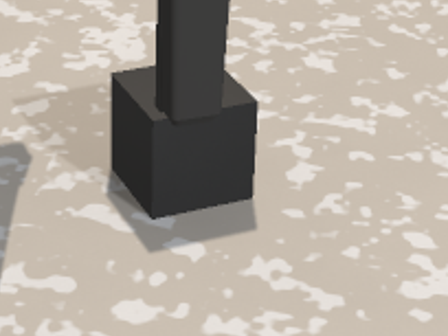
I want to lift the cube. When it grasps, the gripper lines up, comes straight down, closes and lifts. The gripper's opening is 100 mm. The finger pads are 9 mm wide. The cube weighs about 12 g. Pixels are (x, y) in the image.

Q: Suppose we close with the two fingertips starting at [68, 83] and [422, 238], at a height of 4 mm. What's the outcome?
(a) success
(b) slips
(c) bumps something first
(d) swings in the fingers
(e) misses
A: b
